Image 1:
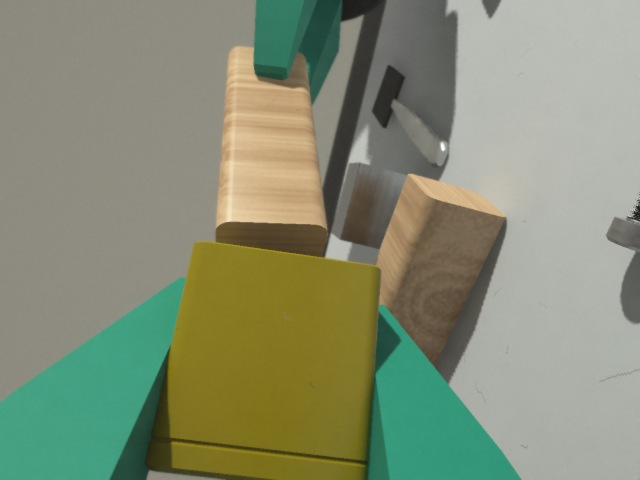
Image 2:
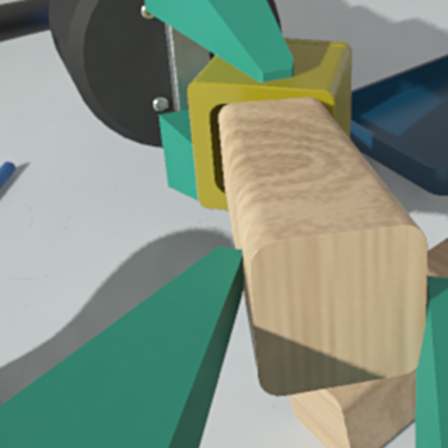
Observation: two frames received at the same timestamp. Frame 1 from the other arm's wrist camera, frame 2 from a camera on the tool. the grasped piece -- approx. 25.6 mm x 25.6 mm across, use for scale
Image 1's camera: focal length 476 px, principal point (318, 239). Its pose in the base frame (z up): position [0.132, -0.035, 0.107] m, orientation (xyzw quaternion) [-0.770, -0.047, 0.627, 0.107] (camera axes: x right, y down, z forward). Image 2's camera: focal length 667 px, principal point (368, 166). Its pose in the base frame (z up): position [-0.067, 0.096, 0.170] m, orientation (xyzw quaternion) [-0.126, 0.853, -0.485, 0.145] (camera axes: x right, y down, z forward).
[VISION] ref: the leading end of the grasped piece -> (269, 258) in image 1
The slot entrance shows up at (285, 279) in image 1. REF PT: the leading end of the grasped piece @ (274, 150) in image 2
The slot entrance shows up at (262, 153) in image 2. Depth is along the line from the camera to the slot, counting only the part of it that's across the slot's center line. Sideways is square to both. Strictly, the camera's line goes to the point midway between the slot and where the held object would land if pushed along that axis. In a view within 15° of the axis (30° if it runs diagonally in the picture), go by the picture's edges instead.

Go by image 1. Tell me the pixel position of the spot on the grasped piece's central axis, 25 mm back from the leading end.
(268, 187)
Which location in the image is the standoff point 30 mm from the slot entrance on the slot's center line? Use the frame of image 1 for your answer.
(301, 165)
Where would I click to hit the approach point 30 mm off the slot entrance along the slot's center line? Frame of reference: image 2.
(232, 215)
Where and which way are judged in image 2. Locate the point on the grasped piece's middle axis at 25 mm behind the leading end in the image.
(289, 185)
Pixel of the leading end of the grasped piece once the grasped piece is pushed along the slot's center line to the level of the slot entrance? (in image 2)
(279, 139)
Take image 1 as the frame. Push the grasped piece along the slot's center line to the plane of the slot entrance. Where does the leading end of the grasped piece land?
(266, 281)
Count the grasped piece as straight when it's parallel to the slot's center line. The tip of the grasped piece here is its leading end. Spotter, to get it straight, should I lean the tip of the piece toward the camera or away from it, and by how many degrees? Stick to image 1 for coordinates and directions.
Away from the camera, 20°
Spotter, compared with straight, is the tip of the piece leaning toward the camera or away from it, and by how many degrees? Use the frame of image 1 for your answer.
Toward the camera, 20°
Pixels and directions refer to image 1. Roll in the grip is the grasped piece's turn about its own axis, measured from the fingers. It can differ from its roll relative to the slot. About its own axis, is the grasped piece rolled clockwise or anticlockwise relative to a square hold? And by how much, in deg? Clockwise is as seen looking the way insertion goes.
anticlockwise, 9 degrees
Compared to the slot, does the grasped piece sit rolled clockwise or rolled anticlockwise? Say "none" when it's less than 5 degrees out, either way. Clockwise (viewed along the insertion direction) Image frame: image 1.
none
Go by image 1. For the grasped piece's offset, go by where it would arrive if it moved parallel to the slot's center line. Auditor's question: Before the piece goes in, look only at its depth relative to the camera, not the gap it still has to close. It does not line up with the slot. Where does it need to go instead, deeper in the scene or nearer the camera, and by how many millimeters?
Nearer the camera, 4.6 mm
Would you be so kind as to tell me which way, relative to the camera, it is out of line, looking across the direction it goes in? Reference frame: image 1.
Away from the camera
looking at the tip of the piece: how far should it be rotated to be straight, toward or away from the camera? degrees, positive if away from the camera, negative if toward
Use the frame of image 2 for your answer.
-17°
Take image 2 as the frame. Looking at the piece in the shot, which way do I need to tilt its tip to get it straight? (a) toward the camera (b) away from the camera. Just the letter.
a
